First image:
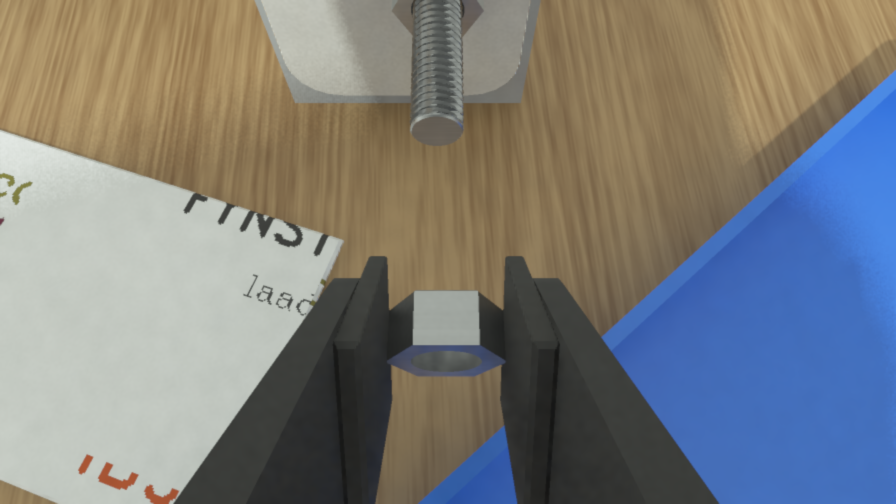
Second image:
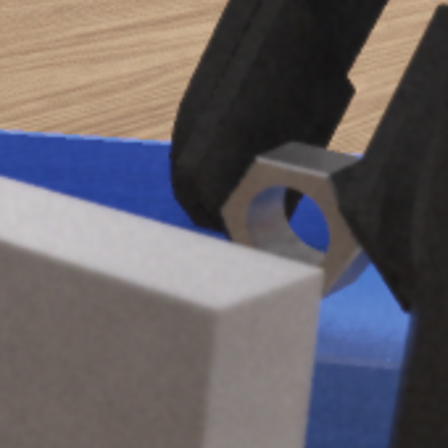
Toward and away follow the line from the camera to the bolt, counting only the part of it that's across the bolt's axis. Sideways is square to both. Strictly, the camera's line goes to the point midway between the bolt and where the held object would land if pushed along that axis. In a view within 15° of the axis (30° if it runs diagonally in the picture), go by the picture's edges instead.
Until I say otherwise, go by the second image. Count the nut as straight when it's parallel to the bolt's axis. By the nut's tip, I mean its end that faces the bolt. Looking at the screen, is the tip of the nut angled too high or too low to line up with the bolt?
Too low
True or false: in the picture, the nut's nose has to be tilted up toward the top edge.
True
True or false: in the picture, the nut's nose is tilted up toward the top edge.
False
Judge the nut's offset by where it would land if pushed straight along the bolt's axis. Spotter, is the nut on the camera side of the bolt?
No
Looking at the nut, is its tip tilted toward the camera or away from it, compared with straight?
away
